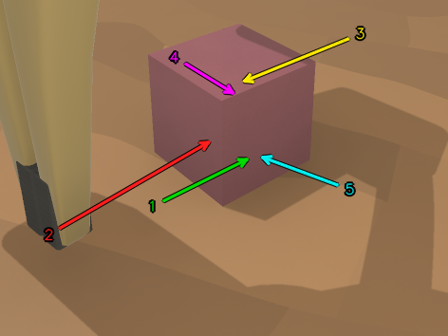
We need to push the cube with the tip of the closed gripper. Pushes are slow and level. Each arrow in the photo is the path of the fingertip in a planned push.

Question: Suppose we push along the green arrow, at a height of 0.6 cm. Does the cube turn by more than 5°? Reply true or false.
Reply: true
